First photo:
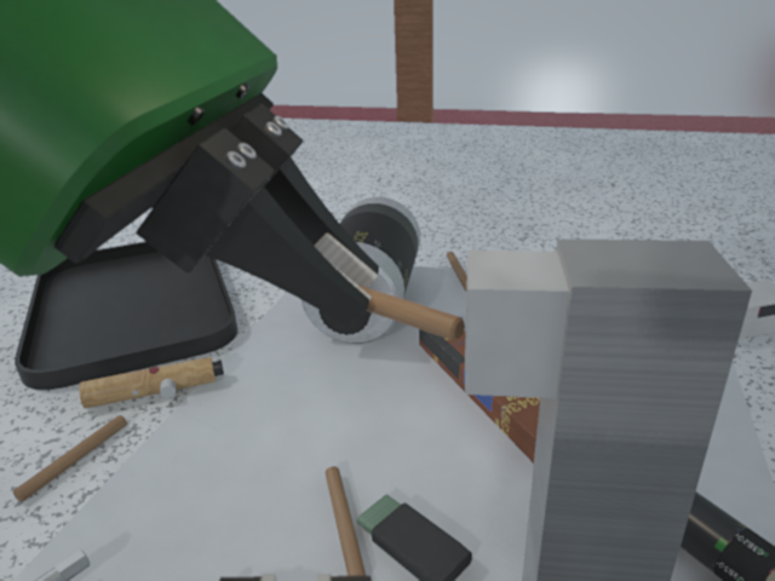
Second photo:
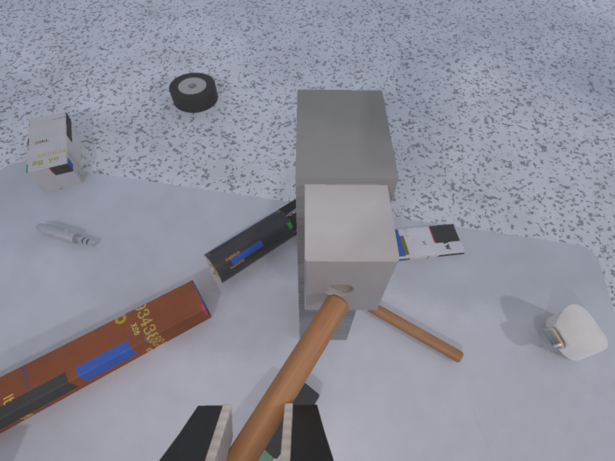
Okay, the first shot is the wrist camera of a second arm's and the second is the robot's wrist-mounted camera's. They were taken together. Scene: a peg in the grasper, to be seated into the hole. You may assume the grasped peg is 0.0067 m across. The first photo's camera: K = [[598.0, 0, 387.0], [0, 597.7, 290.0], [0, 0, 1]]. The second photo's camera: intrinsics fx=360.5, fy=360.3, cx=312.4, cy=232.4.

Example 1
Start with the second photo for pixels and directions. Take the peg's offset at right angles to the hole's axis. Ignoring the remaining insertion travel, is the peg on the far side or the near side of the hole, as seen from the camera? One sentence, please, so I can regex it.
It is on the far side.

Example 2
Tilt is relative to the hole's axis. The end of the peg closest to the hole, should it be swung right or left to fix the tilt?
It should be swung left.

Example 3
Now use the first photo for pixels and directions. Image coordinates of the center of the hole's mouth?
[466, 321]

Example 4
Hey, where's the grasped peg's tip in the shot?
[459, 329]

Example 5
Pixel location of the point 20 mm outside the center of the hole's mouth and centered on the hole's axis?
[391, 319]

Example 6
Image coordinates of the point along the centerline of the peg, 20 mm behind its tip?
[401, 310]

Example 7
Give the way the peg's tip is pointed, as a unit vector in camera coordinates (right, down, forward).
[0.77, 0.24, -0.60]

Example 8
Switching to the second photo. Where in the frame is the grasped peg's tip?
[339, 300]

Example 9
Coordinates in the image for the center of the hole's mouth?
[339, 290]

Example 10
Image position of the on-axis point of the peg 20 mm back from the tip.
[299, 364]

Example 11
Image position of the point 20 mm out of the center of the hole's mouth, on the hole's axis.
[344, 367]

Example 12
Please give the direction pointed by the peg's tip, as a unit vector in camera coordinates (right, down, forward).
[0.53, -0.72, 0.44]

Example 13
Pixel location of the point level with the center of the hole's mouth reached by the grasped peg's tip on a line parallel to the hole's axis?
[339, 294]

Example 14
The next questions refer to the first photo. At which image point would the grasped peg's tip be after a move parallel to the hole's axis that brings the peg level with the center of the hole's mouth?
[466, 329]

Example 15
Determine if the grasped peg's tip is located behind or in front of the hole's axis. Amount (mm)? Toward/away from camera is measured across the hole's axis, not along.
1.2 mm behind

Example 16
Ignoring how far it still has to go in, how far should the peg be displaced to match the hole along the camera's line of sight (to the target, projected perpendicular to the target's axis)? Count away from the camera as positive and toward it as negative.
-1.2 mm
